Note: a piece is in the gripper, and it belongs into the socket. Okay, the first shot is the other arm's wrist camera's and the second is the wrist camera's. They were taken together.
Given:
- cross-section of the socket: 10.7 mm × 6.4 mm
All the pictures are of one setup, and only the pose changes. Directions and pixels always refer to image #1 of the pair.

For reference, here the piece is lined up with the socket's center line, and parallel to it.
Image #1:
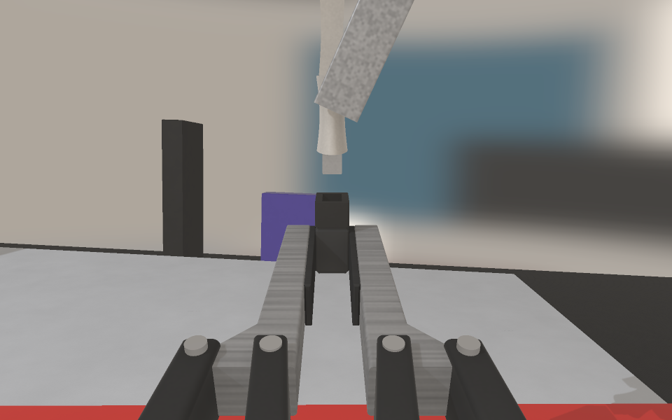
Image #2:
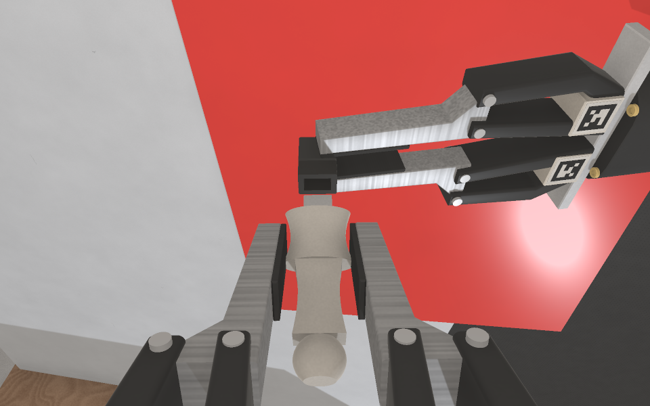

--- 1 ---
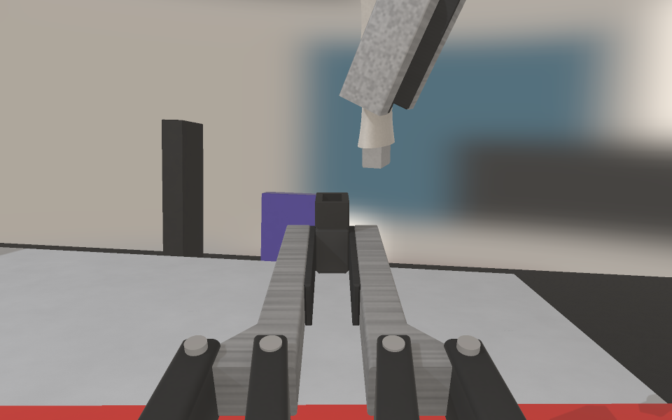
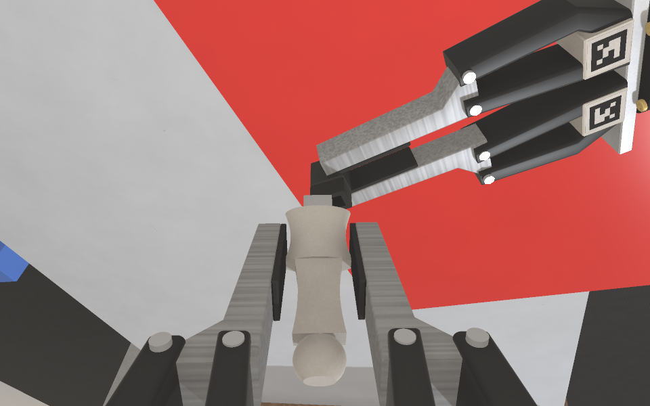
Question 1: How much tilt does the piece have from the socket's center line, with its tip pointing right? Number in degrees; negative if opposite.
0.5
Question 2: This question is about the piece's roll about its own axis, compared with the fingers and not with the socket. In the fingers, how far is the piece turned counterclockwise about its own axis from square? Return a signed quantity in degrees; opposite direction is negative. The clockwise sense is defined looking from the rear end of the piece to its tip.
0.0
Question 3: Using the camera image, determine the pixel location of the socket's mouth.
(332, 197)
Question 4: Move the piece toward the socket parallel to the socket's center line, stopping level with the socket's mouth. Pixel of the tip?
(375, 197)
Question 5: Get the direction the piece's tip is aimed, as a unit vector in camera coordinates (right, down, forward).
[0.01, 0.97, 0.26]
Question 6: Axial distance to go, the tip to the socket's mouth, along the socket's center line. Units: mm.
10 mm

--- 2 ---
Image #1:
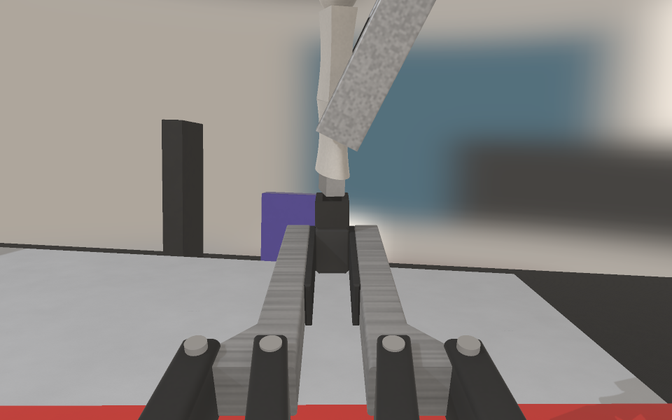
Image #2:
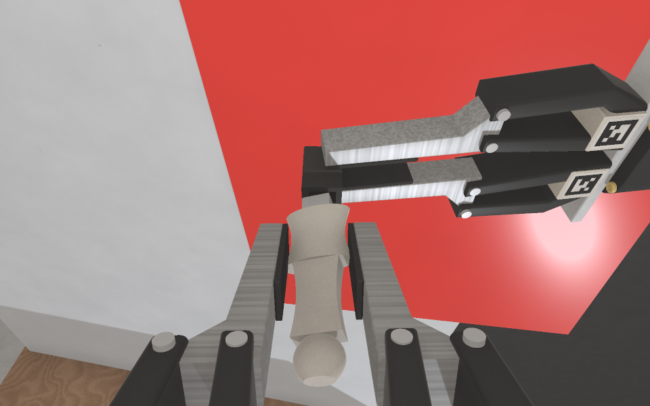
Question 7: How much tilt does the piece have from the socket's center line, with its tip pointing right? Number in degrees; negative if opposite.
-1.9
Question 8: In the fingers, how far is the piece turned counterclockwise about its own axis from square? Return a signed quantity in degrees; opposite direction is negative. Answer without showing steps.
14.9
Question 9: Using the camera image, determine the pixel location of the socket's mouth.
(332, 197)
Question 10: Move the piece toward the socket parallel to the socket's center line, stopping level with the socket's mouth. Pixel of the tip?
(331, 196)
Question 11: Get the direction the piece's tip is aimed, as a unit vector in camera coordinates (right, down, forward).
[-0.03, 0.96, 0.28]
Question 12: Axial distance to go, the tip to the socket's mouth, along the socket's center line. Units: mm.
1 mm
